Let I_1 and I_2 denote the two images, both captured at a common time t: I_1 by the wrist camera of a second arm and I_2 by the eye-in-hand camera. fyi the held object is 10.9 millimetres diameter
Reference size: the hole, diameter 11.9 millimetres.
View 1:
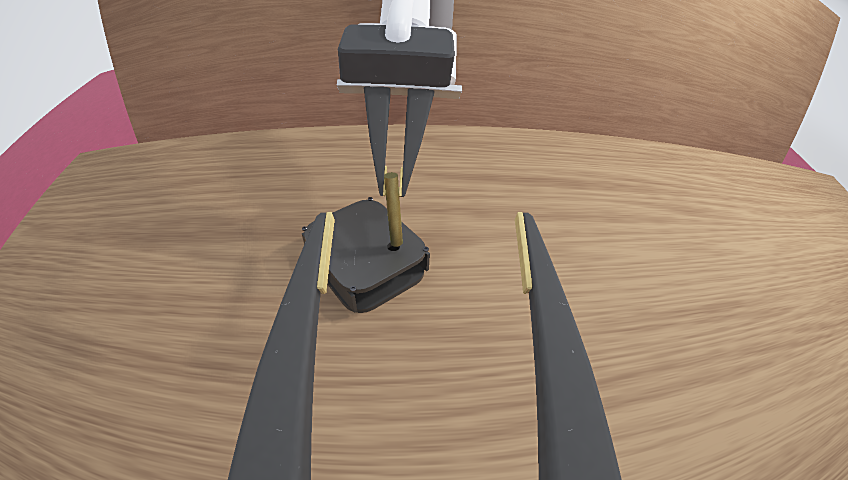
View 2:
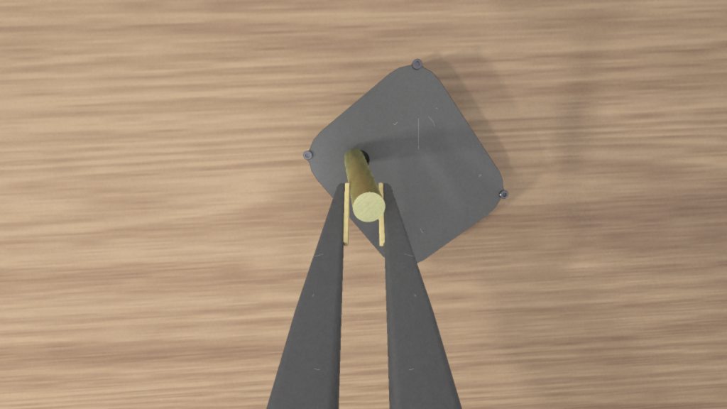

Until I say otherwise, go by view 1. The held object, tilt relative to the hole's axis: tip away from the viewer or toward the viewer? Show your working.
If it were straight, the held object would be seen about 46° from end-on
It's seen about 53° from end-on
Its rear end leans 53 - 46 = 7° away from the viewer, so its tip points toward the viewer
Final answer: Toward

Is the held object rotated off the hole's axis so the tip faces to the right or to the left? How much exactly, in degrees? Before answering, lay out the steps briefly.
Tip at [396, 242]
50 mm back along its center line: [392, 193]
If it were straight, that would be at [396, 197]
The difference has a component of 3.8 px to the left
At about 1.26 px/mm, that's 3.8 / 1.26 = 3.0 mm
Its rear end leans asin(3.0 / 50) = 3° that way, so its tip points to the right
Final answer: Right, 3°

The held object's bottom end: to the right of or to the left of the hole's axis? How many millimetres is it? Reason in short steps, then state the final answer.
Tip at [396, 242], hole at [393, 246]
Gap along the axis ≈ 6.7 mm
Pushed straight in, it lands at [396, 248]
Its miss has a component of 3.3 px to the right
Scale that way ≈ 1.12 px/mm
Offset = 3.3 / 1.12 = 2.9 mm
Final answer: Right, 2.9 mm

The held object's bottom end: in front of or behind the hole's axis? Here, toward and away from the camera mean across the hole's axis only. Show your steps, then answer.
Tip at [396, 242], hole at [393, 246]
Gap along the axis ≈ 6.7 mm
Pushed straight in, it lands at [396, 248]
Its miss has a component of 1.7 px toward the viewer
Scale that way ≈ 0.8 px/mm
Offset = 1.7 / 0.8 = 2.1 mm
Final answer: In front
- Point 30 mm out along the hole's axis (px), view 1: [392, 221]
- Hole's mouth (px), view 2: [359, 160]
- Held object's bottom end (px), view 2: [354, 158]
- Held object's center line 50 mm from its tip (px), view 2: [363, 190]
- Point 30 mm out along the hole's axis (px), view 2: [361, 168]
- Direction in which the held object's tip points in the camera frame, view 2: [-0.11, -0.40, 0.91]
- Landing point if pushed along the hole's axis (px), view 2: [354, 156]
